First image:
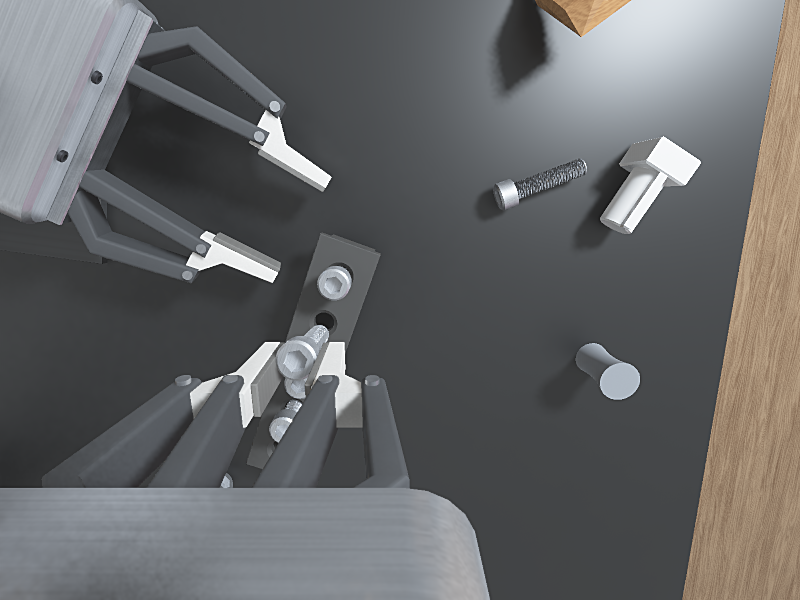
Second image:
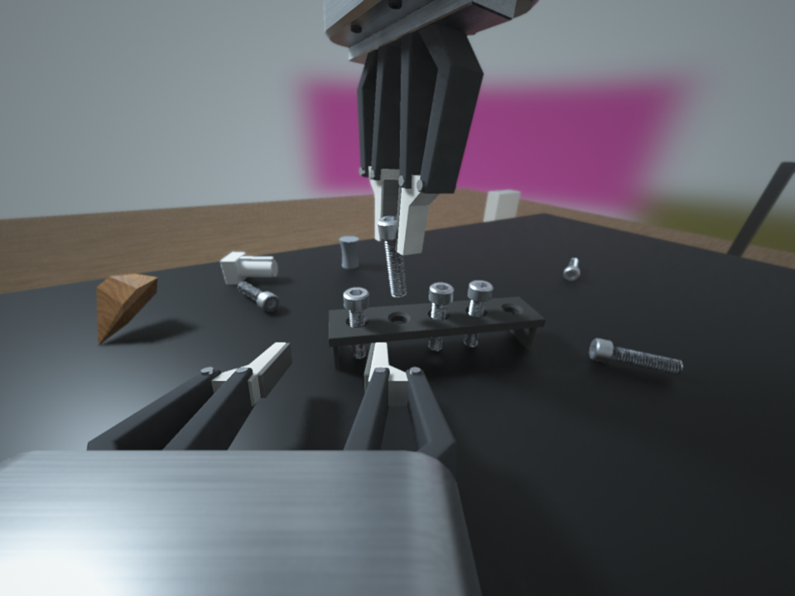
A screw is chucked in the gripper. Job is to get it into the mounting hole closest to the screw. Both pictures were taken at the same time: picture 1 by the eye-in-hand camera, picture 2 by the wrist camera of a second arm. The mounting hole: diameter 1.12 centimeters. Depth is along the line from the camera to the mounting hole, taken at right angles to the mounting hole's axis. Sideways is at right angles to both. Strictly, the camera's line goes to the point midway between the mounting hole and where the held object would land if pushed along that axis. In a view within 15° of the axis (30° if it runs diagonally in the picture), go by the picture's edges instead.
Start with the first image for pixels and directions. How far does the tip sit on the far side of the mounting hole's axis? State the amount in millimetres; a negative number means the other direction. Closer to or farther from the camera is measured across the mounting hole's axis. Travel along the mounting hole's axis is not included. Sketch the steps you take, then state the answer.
The first image: tip at (319, 334), mounting hole at (323, 323)
The second image: tip at (399, 293), mounting hole at (399, 317)
Let g be the gap along the axis, d the offset away from the first image's camera, and s the offset to the right in the first image
s ≈ 1.0 mm
In the first image it looks 5.7 mm out along the axis: 0.36 g + 0.93 d - 0.01 s = 5.7
In the second image it looks 15.2 mm out along the axis: 0.84 g + 0.02 d + 0.54 s = 15.2
Solving: g = 17.5 mm, d = -0.6 mm
Answer: -0.6
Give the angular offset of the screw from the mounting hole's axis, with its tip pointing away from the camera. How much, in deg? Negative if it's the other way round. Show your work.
If it were straight, the screw would be seen about 23° from end-on
It's seen about 16° from end-on
Its back end leans 23 - 16 = 7° nearer to the camera, so its tip points further from the camera
Answer: 7
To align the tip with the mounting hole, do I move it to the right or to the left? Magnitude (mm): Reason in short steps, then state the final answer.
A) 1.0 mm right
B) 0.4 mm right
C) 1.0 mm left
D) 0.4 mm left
Tip at (319, 334), mounting hole at (323, 323)
Gap along the axis ≈ 17.4 mm
Pushed straight in, it lands at (325, 323)
Its miss has a component of 1.9 px to the right
Scale that way ≈ 1.86 px/mm
Offset = 1.9 / 1.86 = 1.0 mm
Answer: C
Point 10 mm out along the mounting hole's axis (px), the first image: (319, 329)
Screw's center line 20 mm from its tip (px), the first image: (311, 343)
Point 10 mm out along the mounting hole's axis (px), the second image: (399, 304)
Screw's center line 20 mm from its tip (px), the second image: (396, 265)
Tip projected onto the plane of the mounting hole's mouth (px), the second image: (398, 316)
